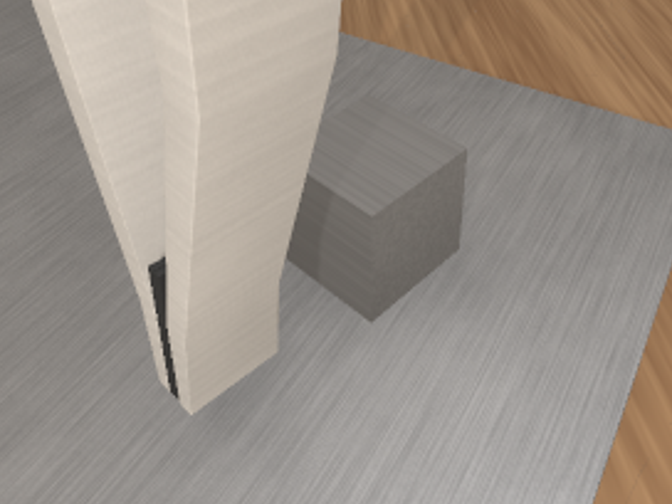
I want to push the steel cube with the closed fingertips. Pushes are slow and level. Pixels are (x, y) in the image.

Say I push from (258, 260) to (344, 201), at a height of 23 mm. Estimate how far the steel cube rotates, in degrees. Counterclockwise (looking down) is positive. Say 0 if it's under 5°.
0

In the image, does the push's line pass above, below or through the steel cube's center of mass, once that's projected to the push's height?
Through it

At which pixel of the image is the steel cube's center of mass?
(370, 202)

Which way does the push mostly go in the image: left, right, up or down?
right
